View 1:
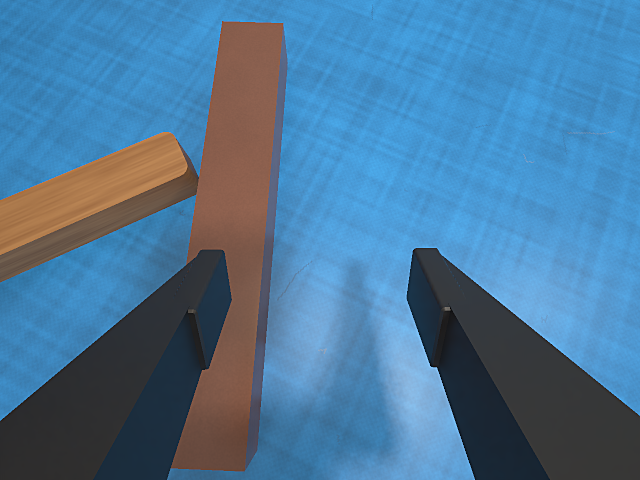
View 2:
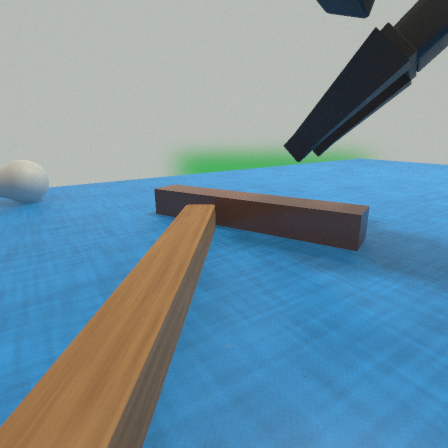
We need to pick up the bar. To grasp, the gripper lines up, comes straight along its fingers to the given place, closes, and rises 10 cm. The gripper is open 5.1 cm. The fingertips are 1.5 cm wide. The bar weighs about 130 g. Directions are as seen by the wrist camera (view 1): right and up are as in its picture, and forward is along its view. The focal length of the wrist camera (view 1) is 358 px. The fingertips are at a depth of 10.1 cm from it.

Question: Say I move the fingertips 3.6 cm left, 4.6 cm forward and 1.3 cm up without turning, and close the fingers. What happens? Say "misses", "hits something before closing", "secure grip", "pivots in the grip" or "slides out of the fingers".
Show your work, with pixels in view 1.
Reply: Open fingertips: [170, 232] and [294, 231]
Their height above the table: 2.1 cm
Way in: clear.
The fingers overlap it by 1.4 cm from their tips.
Width at the pads: 2.9 cm
Once gripped, the pads press on it head-on.
Weight: about 130 g
Center of mass: [238, 215]
The pads can hold that.
Answer: secure grip

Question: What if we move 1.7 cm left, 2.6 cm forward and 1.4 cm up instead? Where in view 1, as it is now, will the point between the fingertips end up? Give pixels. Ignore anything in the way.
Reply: [272, 229]
